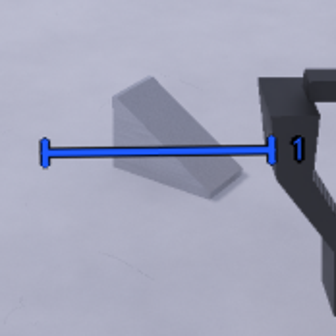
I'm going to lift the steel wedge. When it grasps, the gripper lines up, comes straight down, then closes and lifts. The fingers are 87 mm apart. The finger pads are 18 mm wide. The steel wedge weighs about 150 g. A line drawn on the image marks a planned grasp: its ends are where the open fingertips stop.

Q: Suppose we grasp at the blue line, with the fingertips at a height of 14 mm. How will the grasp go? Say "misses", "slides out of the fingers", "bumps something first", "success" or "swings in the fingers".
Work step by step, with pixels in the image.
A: Open fingertips: (45, 153) and (271, 149)
Way in: clear.
The fingers overlap it by 13 mm from their tips.
They meet a corner or a slope.
That's too steep for friction to hold.
Answer: slides out of the fingers
